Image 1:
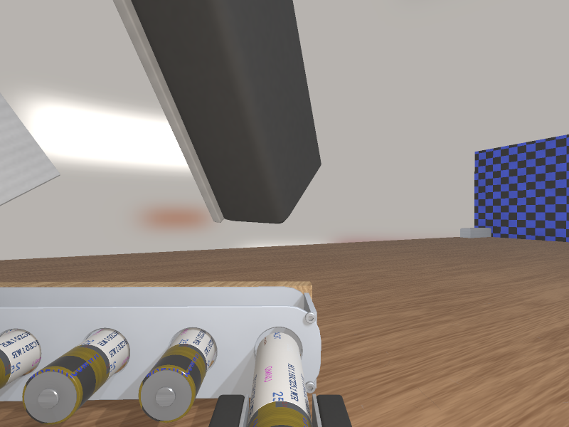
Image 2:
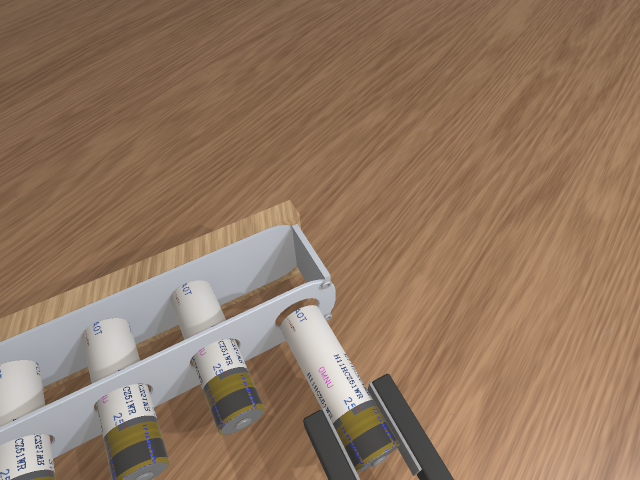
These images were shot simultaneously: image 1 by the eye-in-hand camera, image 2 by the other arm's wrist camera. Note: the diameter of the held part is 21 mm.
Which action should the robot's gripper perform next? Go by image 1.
It's lined up and straight, so guide it straight in.
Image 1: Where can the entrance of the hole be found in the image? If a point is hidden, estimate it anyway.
[278, 351]
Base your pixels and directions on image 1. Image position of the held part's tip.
[278, 353]
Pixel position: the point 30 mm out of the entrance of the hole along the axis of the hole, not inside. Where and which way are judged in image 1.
[279, 388]
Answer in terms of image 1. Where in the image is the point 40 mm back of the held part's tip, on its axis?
[279, 411]
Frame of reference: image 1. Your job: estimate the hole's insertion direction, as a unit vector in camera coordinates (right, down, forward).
[-0.03, 0.00, 1.00]
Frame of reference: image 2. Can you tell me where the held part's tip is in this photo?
[299, 318]
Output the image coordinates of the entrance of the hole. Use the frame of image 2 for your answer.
[297, 314]
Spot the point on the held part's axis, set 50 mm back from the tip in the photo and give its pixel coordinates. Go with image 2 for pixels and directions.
[352, 413]
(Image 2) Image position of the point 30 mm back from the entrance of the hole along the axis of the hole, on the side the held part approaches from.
[327, 367]
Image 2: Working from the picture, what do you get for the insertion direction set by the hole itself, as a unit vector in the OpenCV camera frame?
[-0.47, -0.71, 0.53]
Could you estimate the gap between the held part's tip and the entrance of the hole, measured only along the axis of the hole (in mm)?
2.3 mm
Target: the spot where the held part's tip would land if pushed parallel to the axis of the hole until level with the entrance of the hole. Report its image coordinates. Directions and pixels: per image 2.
[297, 314]
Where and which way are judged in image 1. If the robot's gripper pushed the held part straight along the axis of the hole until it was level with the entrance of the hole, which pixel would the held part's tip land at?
[278, 351]
